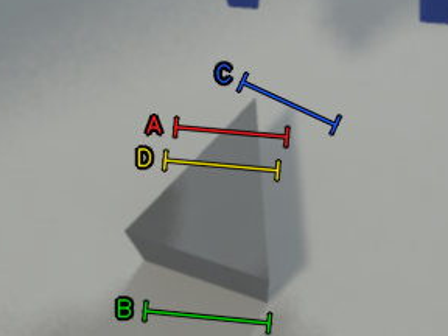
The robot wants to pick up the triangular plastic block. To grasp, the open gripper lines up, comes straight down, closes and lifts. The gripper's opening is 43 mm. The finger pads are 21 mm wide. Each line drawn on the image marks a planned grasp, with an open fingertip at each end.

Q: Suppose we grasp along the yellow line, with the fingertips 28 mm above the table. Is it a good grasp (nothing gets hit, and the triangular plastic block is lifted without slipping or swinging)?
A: Yes
